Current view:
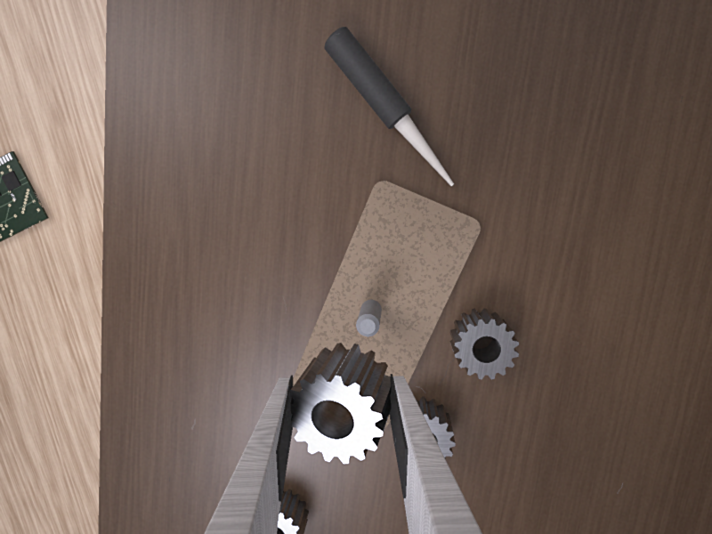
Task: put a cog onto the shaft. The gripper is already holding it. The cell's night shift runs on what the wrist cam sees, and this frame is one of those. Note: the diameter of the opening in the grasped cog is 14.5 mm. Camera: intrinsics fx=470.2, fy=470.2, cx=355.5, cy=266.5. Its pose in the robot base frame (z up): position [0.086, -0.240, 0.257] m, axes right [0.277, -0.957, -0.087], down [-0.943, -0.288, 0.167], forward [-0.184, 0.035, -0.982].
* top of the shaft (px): (367, 326)
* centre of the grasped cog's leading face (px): (351, 383)
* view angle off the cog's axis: 35°
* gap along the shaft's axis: 60.9 mm
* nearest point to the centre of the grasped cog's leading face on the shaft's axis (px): (357, 376)
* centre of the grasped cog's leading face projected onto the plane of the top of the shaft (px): (363, 332)
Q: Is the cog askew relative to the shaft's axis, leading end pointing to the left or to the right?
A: right
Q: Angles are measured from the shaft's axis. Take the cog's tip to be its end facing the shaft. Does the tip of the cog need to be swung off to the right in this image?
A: No.
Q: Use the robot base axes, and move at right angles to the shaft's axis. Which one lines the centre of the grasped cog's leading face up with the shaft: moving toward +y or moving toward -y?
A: -y
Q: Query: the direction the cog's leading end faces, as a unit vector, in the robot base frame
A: [0.18, -0.13, -0.97]
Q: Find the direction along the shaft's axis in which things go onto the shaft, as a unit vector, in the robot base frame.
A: [0.00, 0.00, -1.00]
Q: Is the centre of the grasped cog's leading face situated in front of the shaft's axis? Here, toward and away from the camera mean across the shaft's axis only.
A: no
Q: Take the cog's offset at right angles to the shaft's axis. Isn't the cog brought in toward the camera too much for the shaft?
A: No
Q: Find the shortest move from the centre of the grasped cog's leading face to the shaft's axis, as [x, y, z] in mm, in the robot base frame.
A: [3.5, -1.2, 0.0]
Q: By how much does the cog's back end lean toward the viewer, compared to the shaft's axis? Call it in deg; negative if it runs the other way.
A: -10
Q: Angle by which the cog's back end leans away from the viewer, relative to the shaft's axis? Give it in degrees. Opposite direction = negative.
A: 10
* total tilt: 13°
